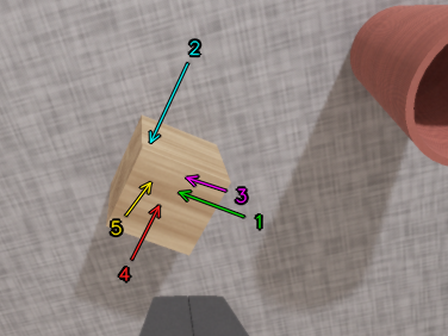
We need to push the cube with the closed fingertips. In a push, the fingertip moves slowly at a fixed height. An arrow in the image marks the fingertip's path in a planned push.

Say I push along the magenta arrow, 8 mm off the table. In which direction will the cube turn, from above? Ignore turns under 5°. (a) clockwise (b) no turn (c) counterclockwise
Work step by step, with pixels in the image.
The push goes from [225, 190] to [187, 177].
In the image, it goes mostly left.
The center of mass is at [164, 183]. Projected to the push's height, it's at [163, 169].
The push's line passes through the center of mass.
Pushing left, through the center of mass, slides it with almost no turn.
Answer: b
